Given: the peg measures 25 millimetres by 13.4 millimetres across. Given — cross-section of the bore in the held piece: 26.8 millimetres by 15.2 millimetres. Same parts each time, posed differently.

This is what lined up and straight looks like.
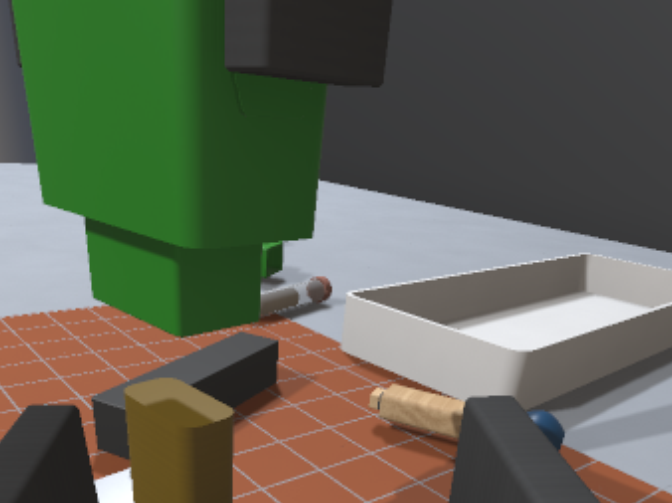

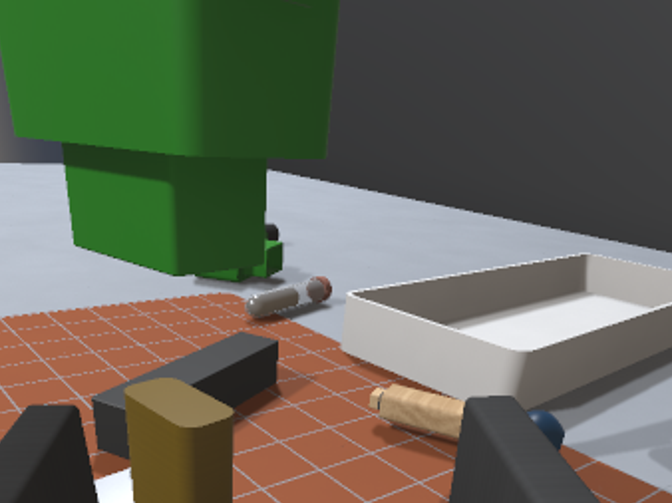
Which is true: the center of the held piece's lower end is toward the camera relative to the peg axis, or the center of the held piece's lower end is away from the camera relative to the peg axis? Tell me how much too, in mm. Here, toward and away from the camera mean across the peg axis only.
toward, 8 mm
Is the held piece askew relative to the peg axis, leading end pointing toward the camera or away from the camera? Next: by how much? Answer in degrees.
toward, 1°
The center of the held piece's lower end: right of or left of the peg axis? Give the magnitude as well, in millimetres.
left, 1 mm
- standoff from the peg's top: 30 mm

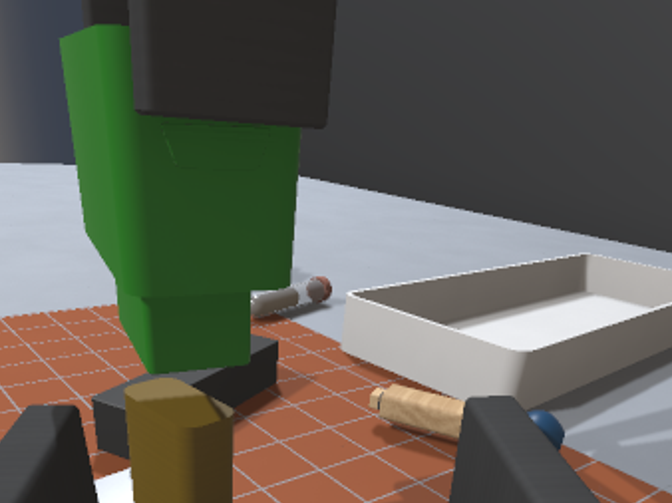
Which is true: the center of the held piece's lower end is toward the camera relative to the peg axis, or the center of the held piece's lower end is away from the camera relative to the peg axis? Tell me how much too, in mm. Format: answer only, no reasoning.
toward, 2 mm
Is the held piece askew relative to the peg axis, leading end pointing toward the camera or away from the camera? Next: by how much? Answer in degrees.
away, 2°
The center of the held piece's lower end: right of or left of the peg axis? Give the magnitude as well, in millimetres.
right, 1 mm
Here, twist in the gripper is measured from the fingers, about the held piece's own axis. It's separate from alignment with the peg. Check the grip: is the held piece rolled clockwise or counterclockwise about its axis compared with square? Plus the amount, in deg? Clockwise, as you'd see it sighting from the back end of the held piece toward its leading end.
counterclockwise, 2°
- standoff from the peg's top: 13 mm

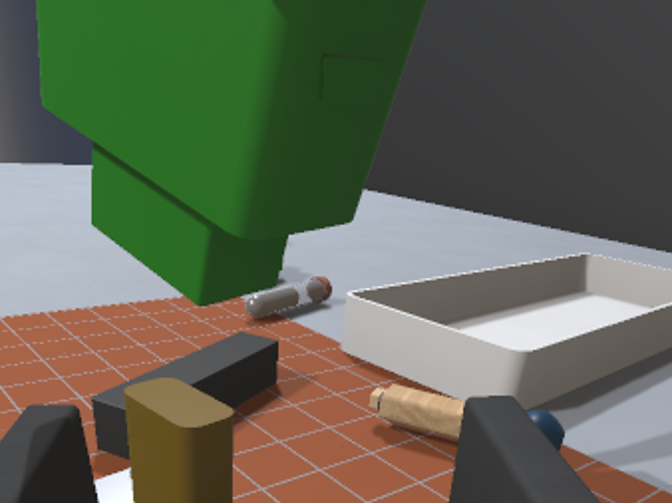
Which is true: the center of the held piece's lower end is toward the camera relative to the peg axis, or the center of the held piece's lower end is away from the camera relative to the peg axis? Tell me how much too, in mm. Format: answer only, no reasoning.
toward, 4 mm
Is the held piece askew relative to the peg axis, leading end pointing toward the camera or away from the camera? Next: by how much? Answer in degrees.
away, 15°
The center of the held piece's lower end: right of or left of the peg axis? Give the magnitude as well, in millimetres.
right, 2 mm
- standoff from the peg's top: 30 mm

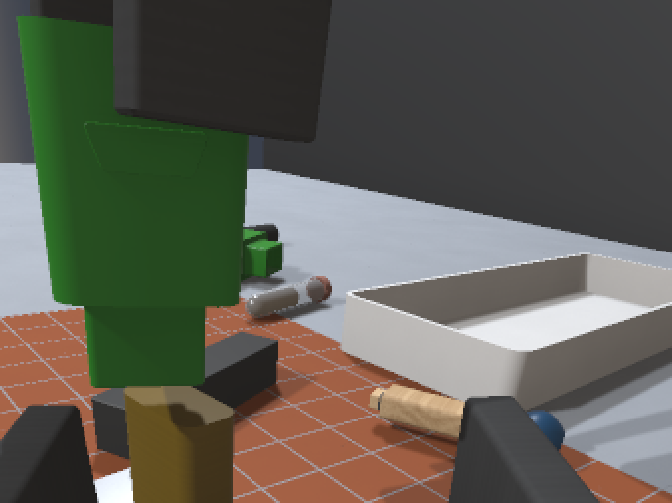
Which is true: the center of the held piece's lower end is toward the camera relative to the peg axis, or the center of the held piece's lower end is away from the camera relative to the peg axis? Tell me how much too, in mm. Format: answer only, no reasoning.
toward, 6 mm
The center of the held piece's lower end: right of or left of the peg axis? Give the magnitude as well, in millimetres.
left, 6 mm
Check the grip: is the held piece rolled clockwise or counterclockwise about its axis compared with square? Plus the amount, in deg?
clockwise, 11°
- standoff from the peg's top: 12 mm

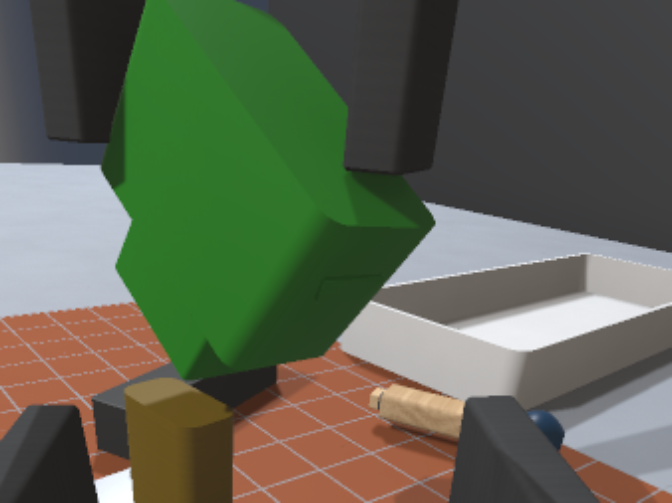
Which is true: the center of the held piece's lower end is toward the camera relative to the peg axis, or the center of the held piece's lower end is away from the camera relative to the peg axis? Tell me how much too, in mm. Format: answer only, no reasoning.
away, 8 mm
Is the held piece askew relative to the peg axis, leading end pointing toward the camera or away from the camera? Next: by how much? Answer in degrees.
away, 27°
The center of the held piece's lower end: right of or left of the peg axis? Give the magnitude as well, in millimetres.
right, 2 mm
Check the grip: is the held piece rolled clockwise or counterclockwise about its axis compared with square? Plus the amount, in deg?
clockwise, 26°
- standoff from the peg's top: 15 mm

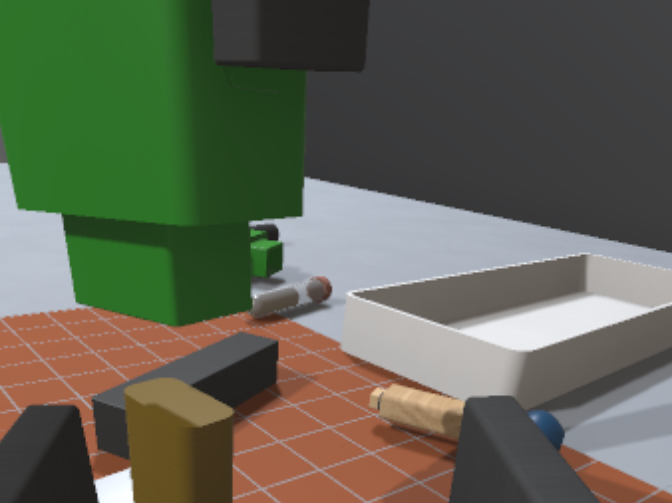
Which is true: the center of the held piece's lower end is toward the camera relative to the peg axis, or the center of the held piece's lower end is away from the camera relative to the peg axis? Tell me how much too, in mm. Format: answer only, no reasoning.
toward, 2 mm
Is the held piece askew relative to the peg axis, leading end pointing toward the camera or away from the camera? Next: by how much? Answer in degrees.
toward, 4°
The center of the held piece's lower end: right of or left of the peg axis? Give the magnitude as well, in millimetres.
left, 2 mm
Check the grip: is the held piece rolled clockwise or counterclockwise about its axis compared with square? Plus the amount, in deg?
0°
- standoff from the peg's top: 20 mm

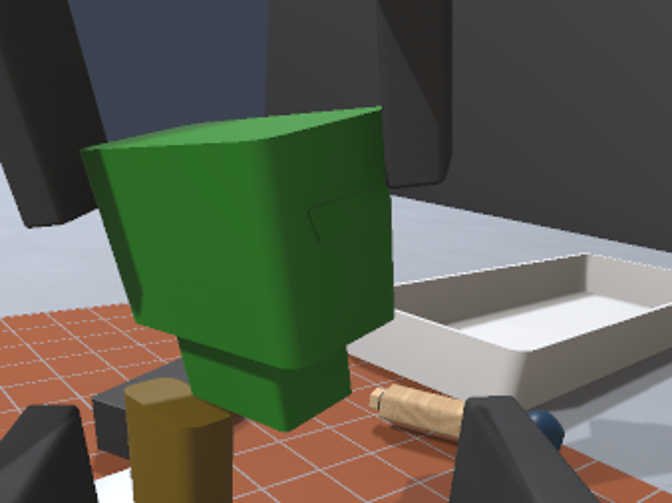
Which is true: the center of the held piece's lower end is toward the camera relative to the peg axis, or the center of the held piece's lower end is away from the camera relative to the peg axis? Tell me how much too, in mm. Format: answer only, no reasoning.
toward, 3 mm
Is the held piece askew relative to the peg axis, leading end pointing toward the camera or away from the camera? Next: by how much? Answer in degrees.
away, 2°
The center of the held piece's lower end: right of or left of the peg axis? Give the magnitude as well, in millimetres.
right, 19 mm
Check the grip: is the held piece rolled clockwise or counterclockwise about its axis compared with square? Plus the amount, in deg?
clockwise, 32°
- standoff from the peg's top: 3 mm
